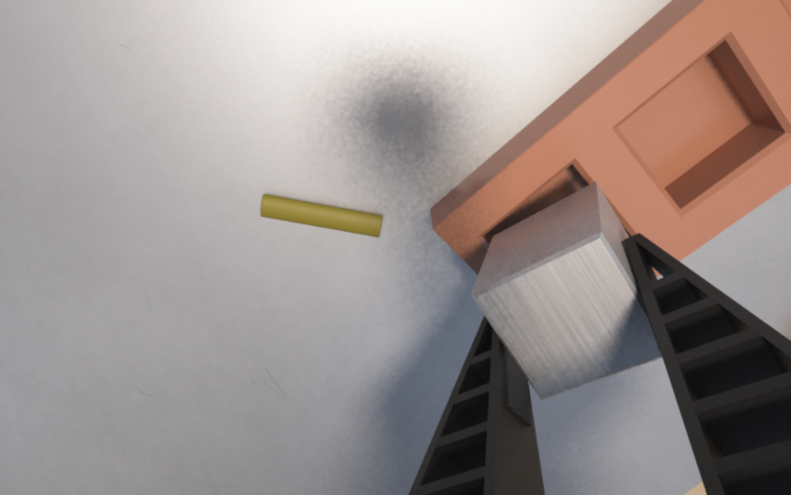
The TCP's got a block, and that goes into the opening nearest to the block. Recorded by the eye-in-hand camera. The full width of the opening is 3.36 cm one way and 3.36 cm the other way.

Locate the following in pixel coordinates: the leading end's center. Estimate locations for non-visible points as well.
(571, 255)
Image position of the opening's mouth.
(560, 241)
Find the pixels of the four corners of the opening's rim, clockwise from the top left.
(483, 238), (573, 165), (638, 243), (549, 308)
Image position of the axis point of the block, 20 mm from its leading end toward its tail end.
(570, 284)
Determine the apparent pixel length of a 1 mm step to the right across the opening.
3.3
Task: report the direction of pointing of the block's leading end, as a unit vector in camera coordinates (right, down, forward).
[0.29, -0.38, 0.87]
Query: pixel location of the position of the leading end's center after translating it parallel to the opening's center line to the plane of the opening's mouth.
(563, 244)
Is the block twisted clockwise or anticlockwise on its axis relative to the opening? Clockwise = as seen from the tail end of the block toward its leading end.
Clockwise
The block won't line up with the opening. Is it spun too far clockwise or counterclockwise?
It's spun 7.3° too far clockwise.
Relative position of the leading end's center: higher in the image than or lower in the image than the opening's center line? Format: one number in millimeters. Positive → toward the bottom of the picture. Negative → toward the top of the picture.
1.1
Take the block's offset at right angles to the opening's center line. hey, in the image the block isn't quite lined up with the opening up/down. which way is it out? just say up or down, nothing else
down
